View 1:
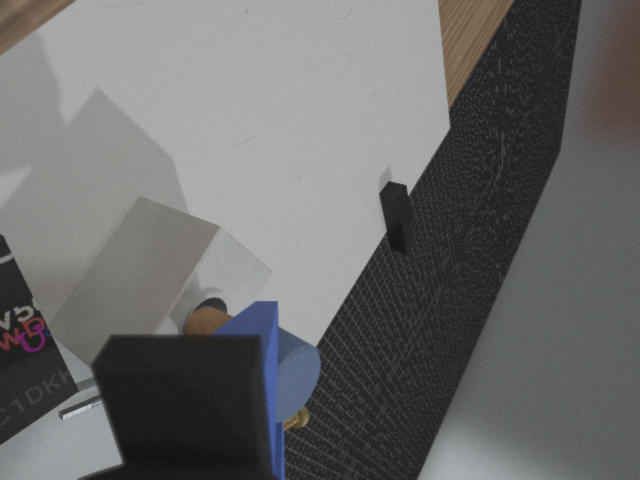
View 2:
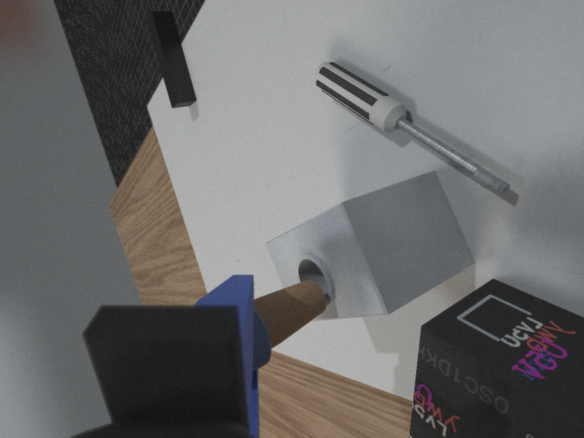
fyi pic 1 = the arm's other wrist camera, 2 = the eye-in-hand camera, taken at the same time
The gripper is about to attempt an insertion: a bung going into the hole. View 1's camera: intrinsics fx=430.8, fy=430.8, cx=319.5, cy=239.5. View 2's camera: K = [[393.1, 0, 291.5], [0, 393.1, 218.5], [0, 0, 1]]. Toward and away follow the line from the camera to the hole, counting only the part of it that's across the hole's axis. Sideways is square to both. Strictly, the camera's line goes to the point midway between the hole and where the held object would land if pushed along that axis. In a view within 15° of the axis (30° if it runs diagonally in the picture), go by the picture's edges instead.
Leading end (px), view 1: (201, 324)
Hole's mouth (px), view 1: (208, 321)
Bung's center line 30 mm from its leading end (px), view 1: (270, 369)
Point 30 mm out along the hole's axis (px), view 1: (277, 360)
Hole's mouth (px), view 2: (312, 281)
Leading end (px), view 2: (314, 296)
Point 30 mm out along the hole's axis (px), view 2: (235, 316)
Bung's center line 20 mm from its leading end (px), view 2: (265, 322)
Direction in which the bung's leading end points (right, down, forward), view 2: [0.78, -0.29, 0.55]
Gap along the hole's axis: 0.003 m
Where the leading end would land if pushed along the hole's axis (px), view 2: (320, 293)
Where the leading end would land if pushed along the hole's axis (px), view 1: (196, 321)

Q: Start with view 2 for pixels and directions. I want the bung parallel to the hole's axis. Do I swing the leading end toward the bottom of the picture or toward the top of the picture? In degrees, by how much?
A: Down, 1.5 deg

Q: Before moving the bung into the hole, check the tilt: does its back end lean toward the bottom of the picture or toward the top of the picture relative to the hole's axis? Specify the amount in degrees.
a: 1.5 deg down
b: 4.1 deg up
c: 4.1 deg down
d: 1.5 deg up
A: a

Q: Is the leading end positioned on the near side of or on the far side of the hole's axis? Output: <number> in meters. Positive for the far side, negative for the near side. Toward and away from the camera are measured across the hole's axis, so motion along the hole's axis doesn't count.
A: -0.001

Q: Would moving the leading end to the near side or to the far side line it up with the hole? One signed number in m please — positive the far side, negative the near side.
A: 0.001

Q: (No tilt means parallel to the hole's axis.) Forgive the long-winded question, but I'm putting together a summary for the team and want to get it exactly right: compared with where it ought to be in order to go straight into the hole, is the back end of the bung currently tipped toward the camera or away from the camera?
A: Toward

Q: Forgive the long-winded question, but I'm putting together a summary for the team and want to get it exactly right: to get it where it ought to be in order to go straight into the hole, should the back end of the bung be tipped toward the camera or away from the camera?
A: Away
